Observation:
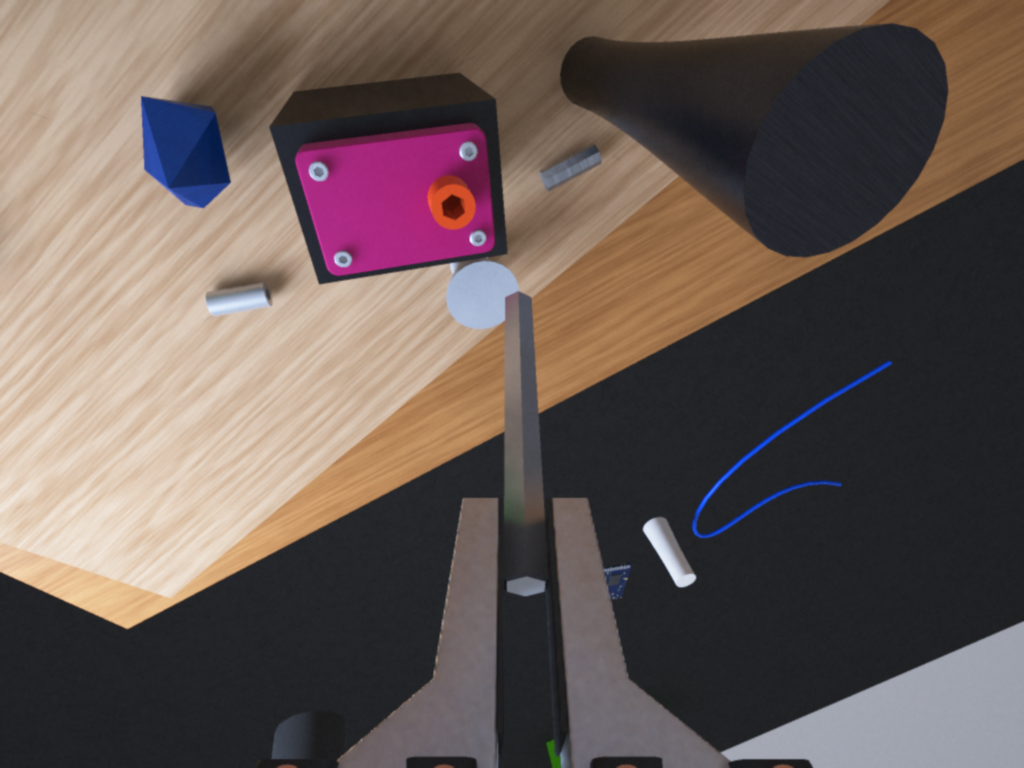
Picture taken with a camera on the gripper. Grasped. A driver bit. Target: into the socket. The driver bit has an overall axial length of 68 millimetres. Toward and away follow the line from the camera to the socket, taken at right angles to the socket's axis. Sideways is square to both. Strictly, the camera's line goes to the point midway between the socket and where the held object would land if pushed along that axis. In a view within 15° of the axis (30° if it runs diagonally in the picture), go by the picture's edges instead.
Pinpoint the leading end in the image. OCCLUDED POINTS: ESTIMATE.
(518,302)
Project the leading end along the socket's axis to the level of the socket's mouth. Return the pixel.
(485,239)
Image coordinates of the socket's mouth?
(453,207)
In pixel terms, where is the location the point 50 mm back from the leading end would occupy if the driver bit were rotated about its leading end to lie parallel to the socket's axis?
(592,444)
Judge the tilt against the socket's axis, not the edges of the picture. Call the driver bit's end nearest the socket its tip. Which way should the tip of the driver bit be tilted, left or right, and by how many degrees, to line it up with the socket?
Left, 15 degrees
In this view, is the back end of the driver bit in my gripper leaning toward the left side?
Yes
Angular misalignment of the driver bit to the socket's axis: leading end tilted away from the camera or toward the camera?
Toward
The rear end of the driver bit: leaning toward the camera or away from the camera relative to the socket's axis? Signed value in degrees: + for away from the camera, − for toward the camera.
+2
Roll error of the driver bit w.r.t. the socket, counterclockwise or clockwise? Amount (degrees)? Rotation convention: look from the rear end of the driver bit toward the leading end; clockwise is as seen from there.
Clockwise, 3°
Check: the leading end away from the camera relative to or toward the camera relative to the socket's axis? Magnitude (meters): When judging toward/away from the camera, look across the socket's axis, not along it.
Away, 0.0126 m
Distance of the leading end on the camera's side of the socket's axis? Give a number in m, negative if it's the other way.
-0.0126
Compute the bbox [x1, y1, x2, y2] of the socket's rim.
[441, 194, 465, 219]
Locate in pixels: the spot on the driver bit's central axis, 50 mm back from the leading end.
(522,478)
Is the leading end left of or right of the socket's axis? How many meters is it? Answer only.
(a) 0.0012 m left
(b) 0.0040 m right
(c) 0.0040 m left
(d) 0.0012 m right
b
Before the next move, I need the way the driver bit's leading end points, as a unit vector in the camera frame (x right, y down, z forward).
[0.00, -0.70, 0.71]
